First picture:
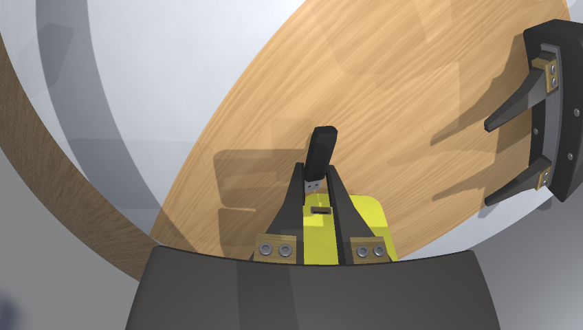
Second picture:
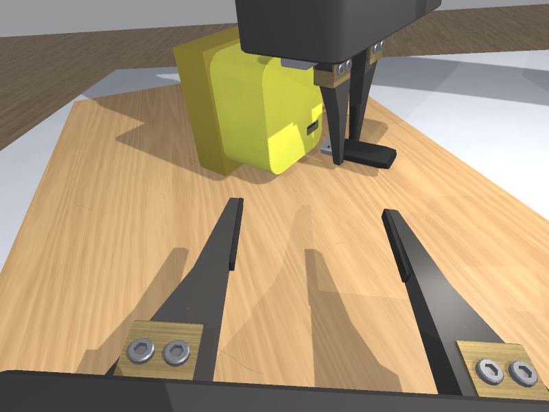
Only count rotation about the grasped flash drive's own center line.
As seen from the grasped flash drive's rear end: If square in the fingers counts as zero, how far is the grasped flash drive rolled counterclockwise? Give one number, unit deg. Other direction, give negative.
21
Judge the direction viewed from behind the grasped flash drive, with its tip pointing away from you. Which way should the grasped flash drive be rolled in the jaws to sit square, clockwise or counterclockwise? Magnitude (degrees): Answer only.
21° clockwise
